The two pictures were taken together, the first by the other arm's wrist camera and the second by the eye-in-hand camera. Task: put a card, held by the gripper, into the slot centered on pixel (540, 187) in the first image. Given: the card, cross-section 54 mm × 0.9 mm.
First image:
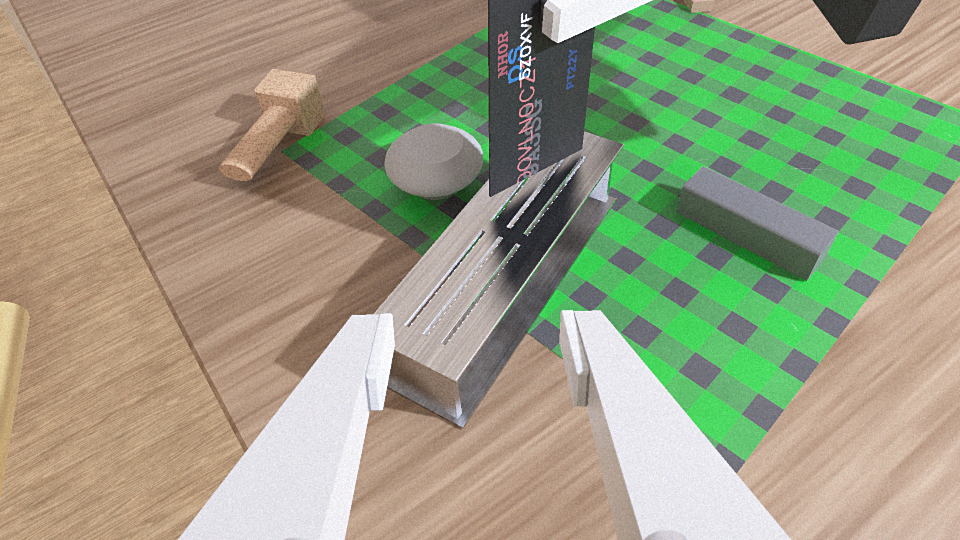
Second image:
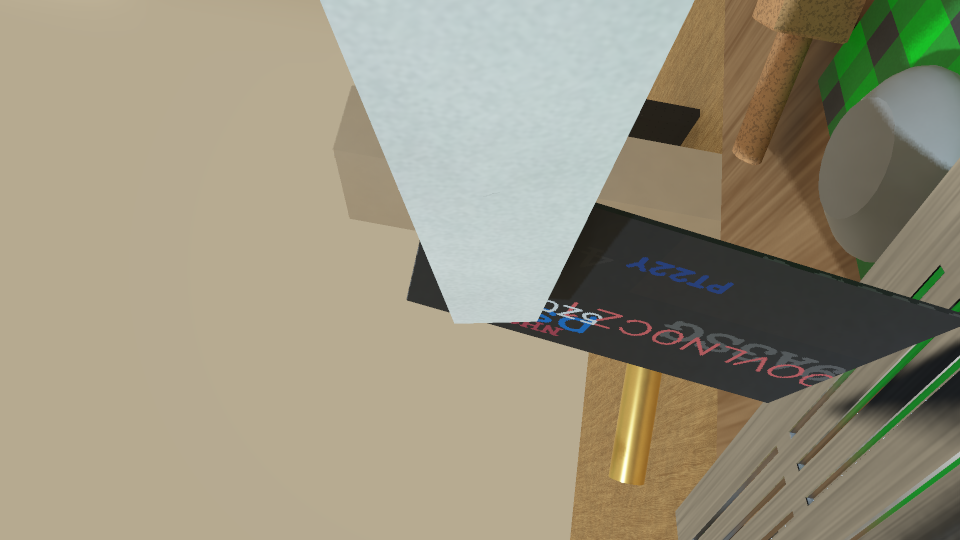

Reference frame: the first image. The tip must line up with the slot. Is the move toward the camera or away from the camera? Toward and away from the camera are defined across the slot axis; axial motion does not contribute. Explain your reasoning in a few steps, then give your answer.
The first image: tip at [537, 172], slot at [540, 187]
The second image: tip at [851, 368], slot at [867, 397]
Let g be the gap along the axis, d the offset away from the first image's camera, and s the offset to the right in the first image
s ≈ -1.3 mm
In the first image it looks 6.4 mm out along the axis: 0.73 g + 0.68 d = 6.4
In the second image it looks 3.2 mm out along the axis: 0.84 g - 0.21 d - 0.5 s = 3.2
Solving: g = 4.2 mm, d = 4.9 mm
Final answer: toward
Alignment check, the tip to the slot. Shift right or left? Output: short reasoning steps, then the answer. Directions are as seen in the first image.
Tip at [537, 172], slot at [540, 187]
Gap along the axis ≈ 4.2 mm
Pushed straight in, it lands at [537, 179]
Its miss has a component of 2.9 px left
Scale that way ≈ 2.31 px/mm
Offset = 2.9 / 2.31 = 1.3 mm
Final answer: right
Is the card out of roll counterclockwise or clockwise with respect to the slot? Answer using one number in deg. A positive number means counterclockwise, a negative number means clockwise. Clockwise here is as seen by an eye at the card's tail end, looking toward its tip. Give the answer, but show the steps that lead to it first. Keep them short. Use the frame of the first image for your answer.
Across its tip, its midline runs from [492, 195] to [579, 150]
Matched to the slot, that would run from [508, 203] to [564, 143]
So it's rolled about 19° clockwise
Final answer: -19
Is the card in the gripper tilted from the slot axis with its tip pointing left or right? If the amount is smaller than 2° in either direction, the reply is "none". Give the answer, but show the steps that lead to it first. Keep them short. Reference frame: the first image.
Tip at [537, 172]
50 mm back along its center line: [543, 63]
If it were straight, that would be at [539, 71]
The difference has a component of 3.2 px right
At about 2.65 px/mm, that's 3.2 / 2.65 = 1.2 mm
Its tail end leans asin(1.2 / 50) = 1° that way, so its tip points left
Final answer: none
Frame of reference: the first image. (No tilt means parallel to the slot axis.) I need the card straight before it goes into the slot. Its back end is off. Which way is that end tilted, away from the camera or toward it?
Away from the camera.
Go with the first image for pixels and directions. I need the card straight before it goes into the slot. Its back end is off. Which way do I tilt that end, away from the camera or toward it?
Toward the camera.
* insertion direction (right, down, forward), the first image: [0.05, 0.64, 0.77]
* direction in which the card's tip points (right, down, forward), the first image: [0.02, 0.72, 0.69]
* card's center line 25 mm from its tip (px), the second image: [730, 333]
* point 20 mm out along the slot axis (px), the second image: [765, 379]
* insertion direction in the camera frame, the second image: [0.98, 0.18, 0.01]
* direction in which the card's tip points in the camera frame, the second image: [0.96, 0.28, 0.07]
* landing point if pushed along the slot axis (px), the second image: [872, 372]
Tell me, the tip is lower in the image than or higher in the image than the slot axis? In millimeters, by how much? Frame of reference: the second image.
5.0 mm higher
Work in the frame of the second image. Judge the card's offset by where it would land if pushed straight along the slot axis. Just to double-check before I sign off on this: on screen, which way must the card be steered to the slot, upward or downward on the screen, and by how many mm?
Downward, 5.0 mm
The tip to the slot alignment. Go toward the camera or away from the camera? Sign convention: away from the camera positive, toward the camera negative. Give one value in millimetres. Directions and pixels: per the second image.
0.6
